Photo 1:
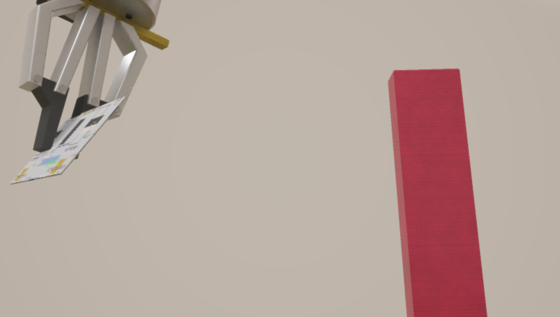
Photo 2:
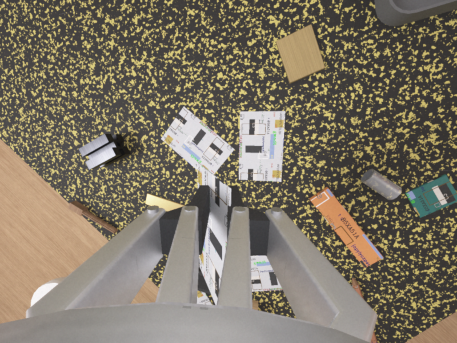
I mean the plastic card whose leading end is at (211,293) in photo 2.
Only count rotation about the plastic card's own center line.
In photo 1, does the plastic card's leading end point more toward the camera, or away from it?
toward
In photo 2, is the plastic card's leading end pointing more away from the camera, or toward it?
away
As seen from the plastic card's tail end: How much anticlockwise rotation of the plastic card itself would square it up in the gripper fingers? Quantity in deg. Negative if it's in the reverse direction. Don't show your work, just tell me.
-24
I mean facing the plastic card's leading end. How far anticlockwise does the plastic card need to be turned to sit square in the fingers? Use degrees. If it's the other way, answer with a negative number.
24
